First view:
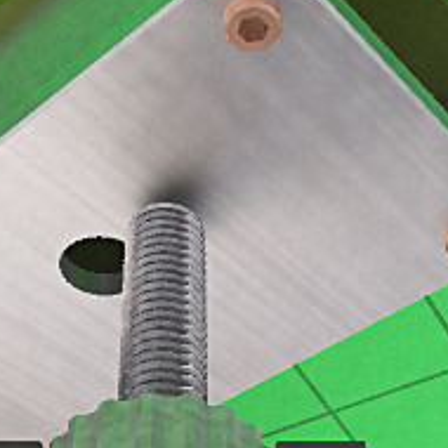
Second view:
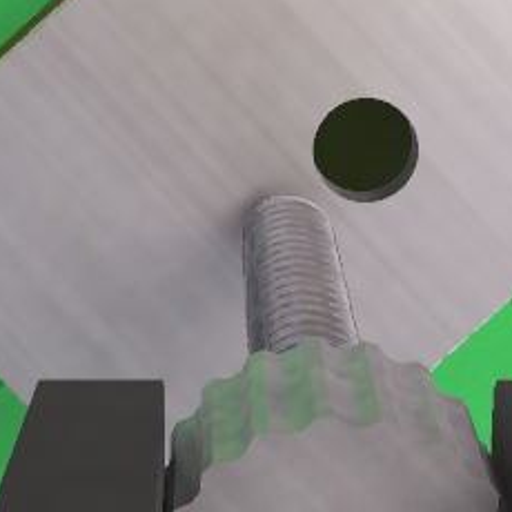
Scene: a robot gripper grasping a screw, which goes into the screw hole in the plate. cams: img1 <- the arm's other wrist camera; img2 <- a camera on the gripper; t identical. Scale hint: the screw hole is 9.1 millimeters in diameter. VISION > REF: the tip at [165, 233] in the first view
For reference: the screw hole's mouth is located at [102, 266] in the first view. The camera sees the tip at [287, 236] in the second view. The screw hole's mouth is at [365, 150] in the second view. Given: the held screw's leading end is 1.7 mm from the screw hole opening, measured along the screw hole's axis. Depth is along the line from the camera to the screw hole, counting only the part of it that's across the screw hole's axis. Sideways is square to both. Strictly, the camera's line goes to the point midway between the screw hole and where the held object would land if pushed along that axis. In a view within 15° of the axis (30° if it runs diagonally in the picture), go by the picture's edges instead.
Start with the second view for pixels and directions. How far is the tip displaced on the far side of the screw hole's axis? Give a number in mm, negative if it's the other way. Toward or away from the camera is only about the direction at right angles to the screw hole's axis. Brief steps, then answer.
The second view: tip at [287, 236], screw hole at [365, 150]
The first view: tip at [165, 233], screw hole at [102, 266]
Let g be the gap along the axis, d the offset away from the second view's camera, and s the offset to the right in the second view
s ≈ -8.7 mm
In the second view it looks 3.2 mm out along the axis: 0.3 g + 0.95 d + 0.14 s = 3.2
In the first view it looks -3.8 mm out along the axis: 0.74 g - 0.61 d + 0.3 s = -3.8
Solving: g = 1.8 mm, d = 4.1 mm
So: 4.1
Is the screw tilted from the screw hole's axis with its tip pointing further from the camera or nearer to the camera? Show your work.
If it were straight, the screw would be seen about 20° from end-on
It's seen about 27° from end-on
Its rear end leans 27 - 20 = 7° further from the camera, so its tip points nearer to the camera
So: Nearer
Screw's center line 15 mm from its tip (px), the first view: [163, 337]
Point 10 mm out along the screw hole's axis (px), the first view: [97, 341]
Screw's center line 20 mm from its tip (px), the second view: [308, 376]
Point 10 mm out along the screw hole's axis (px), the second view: [384, 185]
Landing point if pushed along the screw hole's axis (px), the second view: [286, 229]
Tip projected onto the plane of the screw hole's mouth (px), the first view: [166, 220]
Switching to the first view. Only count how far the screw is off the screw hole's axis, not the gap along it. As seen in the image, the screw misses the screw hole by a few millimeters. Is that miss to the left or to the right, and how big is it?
To the right, 6.3 mm
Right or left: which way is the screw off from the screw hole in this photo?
It's off to the right.
